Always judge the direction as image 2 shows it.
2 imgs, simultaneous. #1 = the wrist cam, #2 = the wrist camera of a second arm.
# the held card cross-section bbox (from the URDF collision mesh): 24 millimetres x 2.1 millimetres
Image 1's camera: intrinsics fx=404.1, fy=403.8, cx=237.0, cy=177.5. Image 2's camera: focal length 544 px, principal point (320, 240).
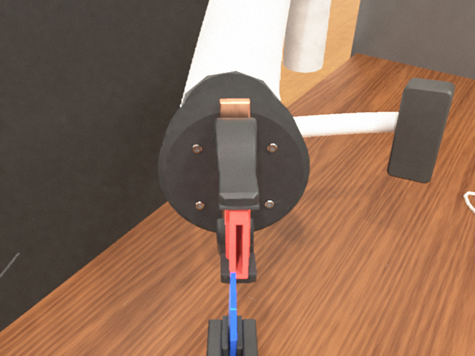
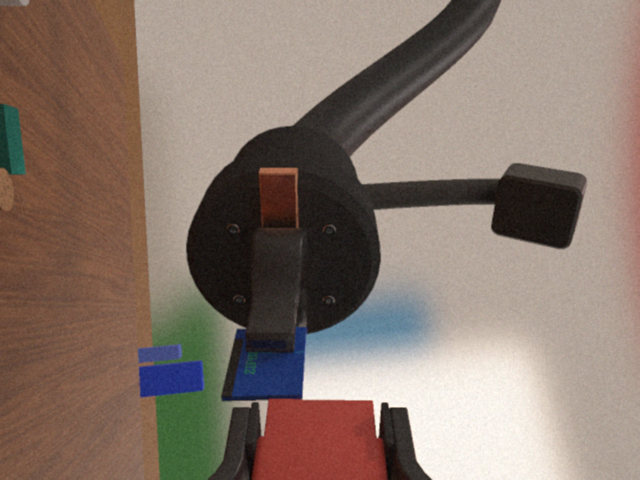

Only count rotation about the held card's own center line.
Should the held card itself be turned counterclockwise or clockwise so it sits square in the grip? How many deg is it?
clockwise, 3°
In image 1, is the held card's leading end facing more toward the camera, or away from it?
away
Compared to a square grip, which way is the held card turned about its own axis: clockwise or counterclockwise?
counterclockwise
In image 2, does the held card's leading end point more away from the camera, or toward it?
toward
